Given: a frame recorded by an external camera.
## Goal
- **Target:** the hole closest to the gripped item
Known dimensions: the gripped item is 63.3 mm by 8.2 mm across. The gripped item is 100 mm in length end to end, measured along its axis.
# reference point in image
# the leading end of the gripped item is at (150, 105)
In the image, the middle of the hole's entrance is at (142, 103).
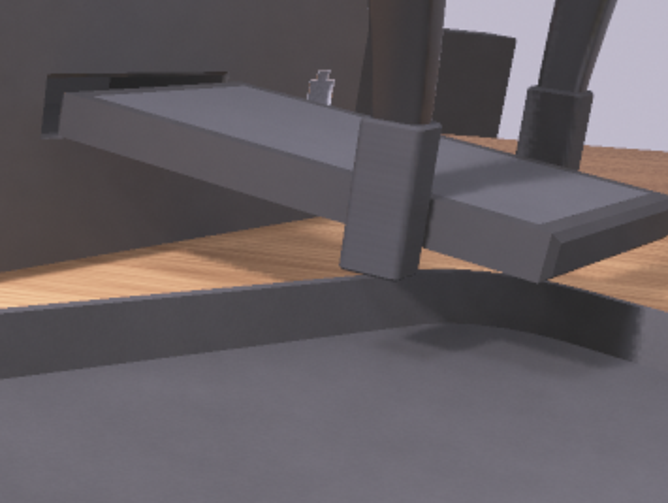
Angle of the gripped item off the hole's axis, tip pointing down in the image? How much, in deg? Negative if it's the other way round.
-4
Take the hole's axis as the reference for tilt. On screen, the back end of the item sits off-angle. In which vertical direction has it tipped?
Down
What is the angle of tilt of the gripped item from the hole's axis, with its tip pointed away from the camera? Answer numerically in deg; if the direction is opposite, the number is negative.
1
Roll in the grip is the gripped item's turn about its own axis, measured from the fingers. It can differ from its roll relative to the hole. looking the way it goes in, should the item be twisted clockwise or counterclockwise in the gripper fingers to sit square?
counterclockwise
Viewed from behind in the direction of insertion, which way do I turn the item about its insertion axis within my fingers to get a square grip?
Anticlockwise
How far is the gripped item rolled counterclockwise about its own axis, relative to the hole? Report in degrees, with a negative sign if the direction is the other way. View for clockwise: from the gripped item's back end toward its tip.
1
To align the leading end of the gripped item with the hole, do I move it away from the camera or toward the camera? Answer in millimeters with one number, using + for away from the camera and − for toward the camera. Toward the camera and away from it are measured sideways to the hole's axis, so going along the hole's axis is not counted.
-0.1
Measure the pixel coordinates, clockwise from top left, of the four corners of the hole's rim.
(49, 78), (226, 75), (219, 123), (43, 134)
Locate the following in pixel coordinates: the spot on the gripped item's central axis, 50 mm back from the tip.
(365, 166)
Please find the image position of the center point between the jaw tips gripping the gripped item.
(465, 239)
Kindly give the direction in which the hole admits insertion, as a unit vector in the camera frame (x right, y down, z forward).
[-0.80, -0.27, 0.53]
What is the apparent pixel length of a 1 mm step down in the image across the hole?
5.0
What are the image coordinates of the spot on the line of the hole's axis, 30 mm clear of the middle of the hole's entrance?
(269, 127)
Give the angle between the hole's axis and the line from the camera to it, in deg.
57°
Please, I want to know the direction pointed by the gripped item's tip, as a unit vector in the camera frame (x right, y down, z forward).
[-0.78, -0.34, 0.52]
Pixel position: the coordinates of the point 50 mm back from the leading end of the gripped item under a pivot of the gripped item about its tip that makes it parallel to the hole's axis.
(370, 147)
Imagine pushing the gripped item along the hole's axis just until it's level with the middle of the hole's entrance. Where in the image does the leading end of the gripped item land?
(142, 103)
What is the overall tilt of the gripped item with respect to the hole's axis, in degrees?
4°
